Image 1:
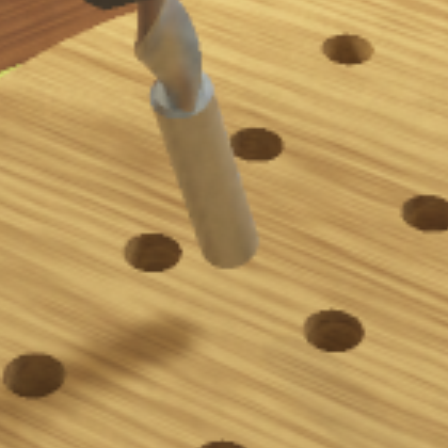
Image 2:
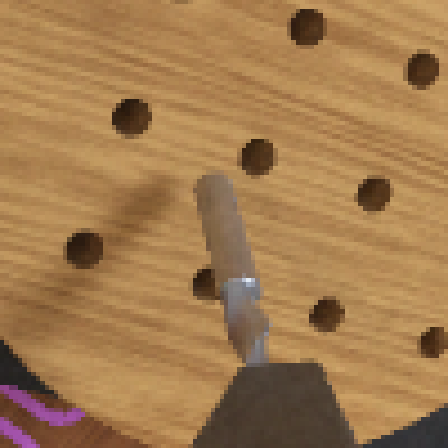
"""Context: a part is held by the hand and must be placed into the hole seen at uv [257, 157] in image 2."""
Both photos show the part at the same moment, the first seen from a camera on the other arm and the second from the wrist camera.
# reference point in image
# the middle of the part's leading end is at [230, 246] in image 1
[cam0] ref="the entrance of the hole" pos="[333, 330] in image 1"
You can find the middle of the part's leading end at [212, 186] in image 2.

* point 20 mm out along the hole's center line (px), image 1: [342, 200]
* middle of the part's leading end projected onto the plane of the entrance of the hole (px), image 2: [192, 168]
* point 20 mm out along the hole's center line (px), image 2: [297, 187]
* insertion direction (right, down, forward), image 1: [0.00, 0.84, 0.55]
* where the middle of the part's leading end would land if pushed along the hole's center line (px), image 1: [228, 321]
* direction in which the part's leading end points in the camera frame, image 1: [0.21, 0.65, 0.73]
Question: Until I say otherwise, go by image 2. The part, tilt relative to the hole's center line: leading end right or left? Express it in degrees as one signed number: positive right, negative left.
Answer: 9
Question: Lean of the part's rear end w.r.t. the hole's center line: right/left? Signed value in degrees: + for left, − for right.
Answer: 9
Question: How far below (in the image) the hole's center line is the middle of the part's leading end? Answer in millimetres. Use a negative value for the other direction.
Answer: 0.7
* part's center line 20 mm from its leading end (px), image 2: [230, 255]
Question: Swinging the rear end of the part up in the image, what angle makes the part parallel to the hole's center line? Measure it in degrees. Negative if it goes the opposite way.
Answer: 17
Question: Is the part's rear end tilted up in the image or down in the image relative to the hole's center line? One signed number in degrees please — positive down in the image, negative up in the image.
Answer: 17
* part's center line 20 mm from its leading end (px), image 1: [198, 147]
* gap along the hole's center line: 11.7 mm
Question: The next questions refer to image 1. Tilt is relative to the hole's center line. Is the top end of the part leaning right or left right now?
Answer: Left
